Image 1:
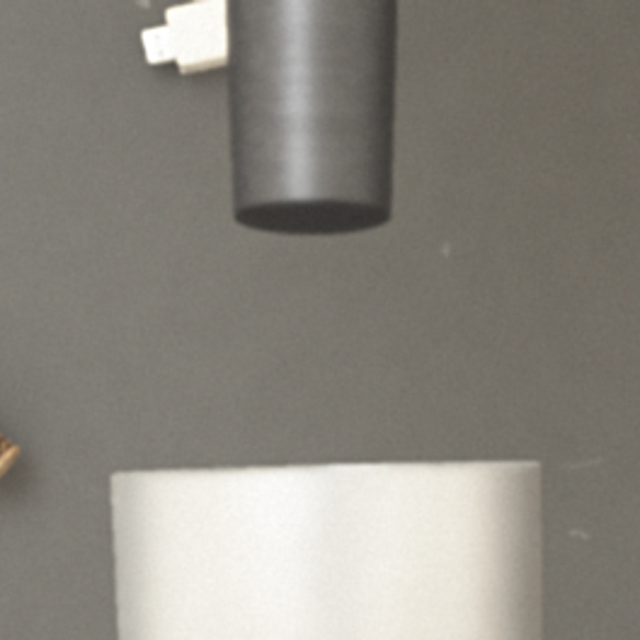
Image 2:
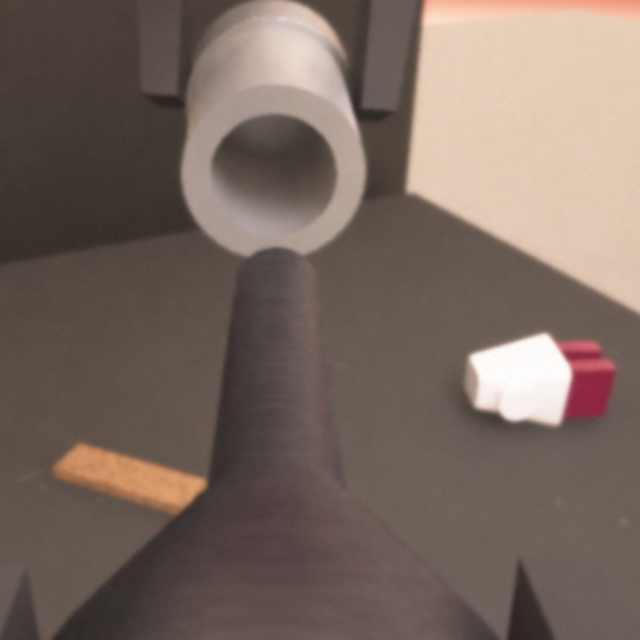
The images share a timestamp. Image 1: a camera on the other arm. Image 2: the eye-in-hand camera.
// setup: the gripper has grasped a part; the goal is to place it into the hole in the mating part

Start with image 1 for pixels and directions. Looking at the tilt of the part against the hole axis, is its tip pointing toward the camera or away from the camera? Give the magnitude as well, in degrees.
1 degree toward
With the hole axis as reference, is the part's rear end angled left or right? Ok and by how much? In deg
1 degree right
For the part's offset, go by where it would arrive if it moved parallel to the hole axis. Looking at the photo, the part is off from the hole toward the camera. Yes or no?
No
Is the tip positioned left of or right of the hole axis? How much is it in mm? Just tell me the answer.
0.5 mm left
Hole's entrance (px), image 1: (326, 468)
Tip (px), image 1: (312, 218)
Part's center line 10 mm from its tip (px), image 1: (311, 78)
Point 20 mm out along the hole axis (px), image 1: (318, 166)
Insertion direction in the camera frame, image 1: [0.03, 0.99, 0.11]
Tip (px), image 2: (276, 283)
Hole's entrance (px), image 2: (273, 177)
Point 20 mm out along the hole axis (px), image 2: (276, 234)
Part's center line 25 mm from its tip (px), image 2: (276, 386)
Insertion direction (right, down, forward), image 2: [0.00, -0.60, 0.80]
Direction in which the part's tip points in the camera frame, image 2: [0.02, -0.61, 0.79]
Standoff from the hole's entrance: 18.5 mm
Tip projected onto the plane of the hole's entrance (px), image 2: (273, 227)
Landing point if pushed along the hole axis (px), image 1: (319, 467)
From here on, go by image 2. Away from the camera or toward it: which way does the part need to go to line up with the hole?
toward
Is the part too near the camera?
No
